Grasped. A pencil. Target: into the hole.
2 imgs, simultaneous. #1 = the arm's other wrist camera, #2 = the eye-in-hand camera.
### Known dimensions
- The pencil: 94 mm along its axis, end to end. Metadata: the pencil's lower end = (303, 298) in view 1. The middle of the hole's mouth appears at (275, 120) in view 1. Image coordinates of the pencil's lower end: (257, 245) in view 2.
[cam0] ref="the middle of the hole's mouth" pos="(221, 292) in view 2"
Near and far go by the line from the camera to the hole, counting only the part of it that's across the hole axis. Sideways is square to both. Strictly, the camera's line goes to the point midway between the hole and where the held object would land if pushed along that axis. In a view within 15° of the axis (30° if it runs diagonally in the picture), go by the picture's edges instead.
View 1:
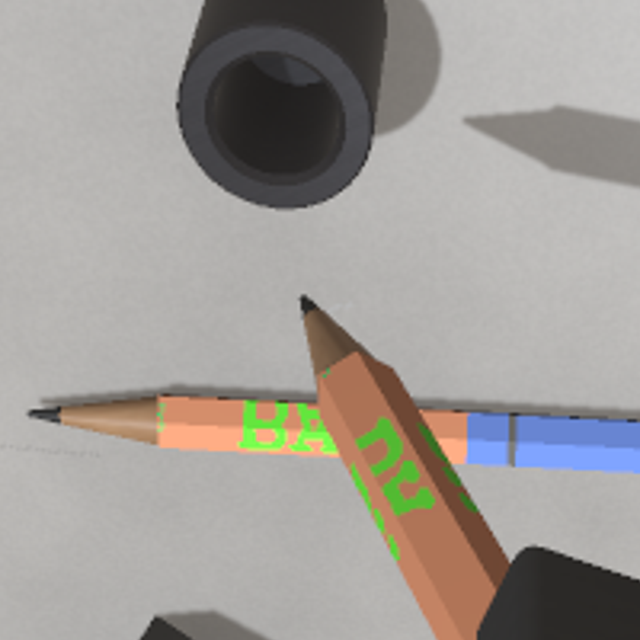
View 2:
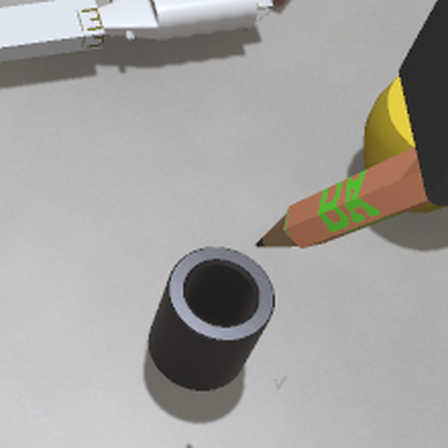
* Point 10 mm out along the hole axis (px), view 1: (265, 167)
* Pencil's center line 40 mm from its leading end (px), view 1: (439, 540)
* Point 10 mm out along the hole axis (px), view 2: (232, 268)
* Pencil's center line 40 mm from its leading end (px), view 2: (389, 189)
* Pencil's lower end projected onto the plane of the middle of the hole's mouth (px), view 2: (220, 321)
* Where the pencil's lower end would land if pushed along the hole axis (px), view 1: (328, 148)

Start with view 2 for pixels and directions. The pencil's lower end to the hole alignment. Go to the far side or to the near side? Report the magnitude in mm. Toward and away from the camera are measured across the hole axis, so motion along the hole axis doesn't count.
Far side, 5.5 mm

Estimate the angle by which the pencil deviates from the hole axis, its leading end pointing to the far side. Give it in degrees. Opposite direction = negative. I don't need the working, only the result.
+11

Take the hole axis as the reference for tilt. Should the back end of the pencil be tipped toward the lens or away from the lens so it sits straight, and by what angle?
Away from the lens, 11°

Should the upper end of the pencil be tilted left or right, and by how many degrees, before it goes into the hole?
Left, 17 degrees

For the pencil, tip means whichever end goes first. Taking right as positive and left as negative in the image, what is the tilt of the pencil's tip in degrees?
-17°

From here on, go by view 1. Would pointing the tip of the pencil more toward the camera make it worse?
No

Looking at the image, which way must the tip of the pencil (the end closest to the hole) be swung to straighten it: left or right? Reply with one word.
right

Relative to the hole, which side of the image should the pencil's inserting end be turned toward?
Right

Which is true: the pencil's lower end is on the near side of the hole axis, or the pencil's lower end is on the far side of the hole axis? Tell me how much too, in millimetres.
Far side, 1.5 mm

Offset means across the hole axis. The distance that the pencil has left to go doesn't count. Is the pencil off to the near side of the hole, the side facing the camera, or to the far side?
far
